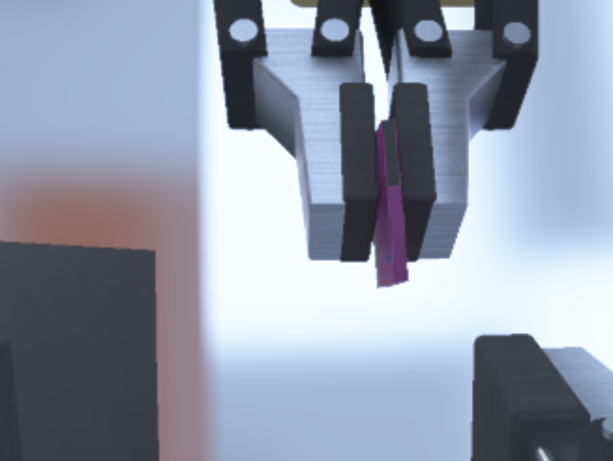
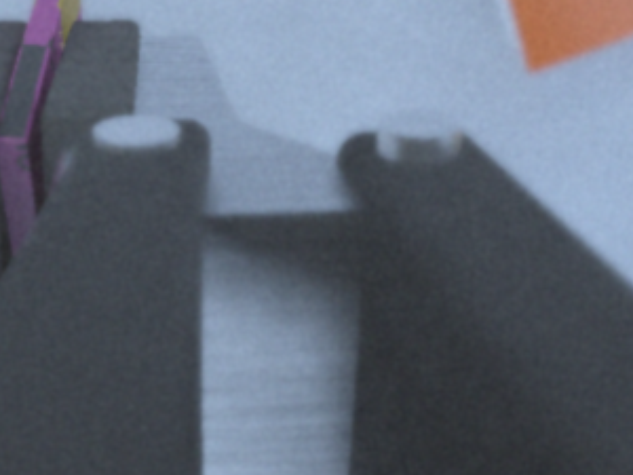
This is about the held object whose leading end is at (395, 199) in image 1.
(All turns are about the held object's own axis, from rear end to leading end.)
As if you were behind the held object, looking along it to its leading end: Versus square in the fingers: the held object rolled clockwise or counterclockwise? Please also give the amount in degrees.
Clockwise, 4.0 degrees

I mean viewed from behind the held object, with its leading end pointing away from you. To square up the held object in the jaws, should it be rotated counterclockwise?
Yes

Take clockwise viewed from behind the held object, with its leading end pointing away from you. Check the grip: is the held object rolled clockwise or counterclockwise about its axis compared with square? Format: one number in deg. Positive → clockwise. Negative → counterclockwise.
4.0

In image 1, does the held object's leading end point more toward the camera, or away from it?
Toward

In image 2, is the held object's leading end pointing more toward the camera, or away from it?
Away

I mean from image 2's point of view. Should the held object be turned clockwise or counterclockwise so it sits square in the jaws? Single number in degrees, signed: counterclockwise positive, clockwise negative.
4.0
